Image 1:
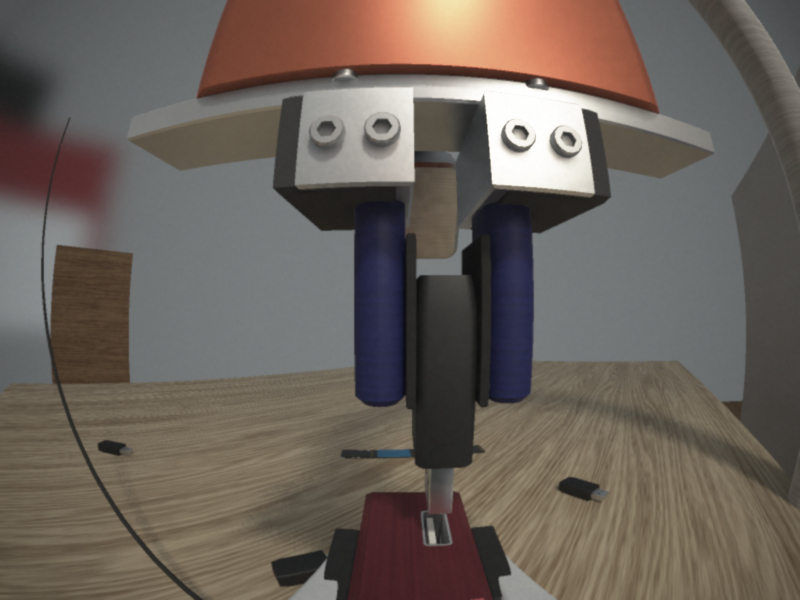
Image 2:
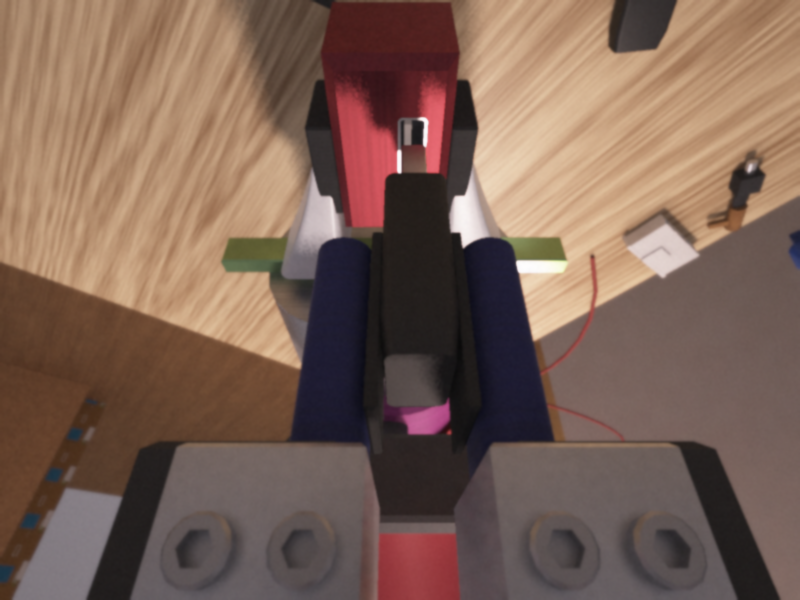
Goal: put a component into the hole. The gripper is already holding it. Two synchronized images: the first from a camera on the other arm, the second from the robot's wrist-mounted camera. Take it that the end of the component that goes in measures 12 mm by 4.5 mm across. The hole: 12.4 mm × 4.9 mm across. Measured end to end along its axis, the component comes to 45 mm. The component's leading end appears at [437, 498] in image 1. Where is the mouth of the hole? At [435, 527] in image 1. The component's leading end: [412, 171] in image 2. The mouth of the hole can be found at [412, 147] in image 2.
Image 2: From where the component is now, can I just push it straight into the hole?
Yes. It's lined up and straight, so guide it straight in.
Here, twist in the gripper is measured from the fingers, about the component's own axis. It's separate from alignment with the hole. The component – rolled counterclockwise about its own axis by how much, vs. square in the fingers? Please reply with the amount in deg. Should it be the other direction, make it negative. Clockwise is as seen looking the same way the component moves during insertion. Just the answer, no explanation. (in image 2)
0
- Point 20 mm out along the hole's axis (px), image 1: [439, 447]
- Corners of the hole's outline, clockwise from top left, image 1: [422, 512], [443, 511], [450, 543], [426, 544]
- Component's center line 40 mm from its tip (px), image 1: [441, 304]
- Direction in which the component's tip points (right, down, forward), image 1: [0.00, 1.00, 0.00]
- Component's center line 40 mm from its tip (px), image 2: [417, 351]
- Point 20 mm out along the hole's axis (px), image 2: [414, 214]
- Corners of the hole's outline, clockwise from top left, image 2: [400, 120], [425, 120], [422, 172], [400, 172]
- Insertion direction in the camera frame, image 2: [0.00, -0.81, 0.59]
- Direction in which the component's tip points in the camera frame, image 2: [0.00, -0.81, 0.58]
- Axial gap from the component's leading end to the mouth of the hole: 8 mm
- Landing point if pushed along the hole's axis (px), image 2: [412, 147]
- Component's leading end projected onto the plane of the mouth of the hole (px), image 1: [435, 527]
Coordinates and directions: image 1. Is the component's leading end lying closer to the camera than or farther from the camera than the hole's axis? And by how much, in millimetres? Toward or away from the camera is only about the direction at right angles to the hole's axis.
0 mm
